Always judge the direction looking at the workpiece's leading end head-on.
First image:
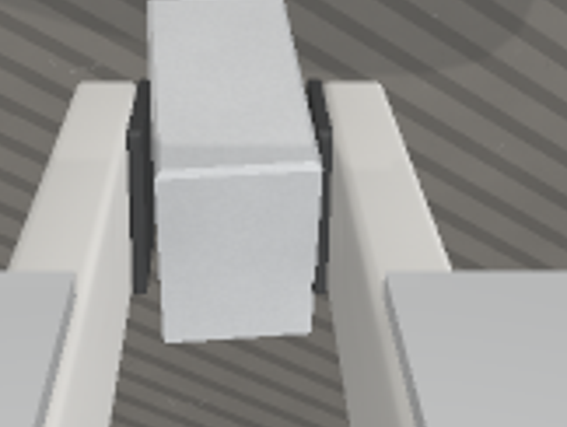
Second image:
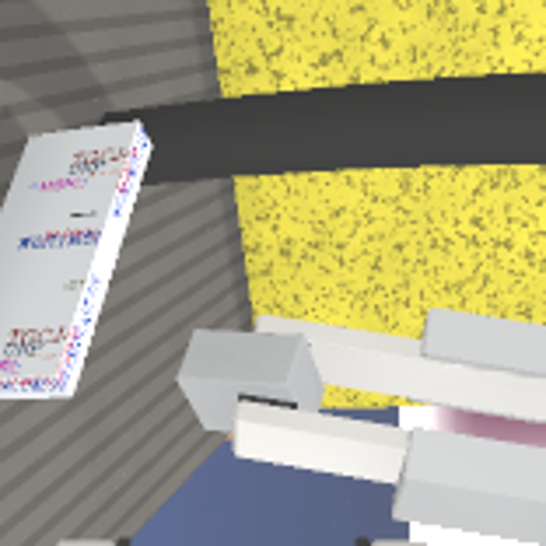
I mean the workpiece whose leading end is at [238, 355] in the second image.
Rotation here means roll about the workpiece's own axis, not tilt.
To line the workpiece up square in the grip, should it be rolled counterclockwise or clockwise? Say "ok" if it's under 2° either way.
Counterclockwise

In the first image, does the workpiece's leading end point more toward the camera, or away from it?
Away

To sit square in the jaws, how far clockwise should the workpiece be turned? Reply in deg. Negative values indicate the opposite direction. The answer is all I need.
-5
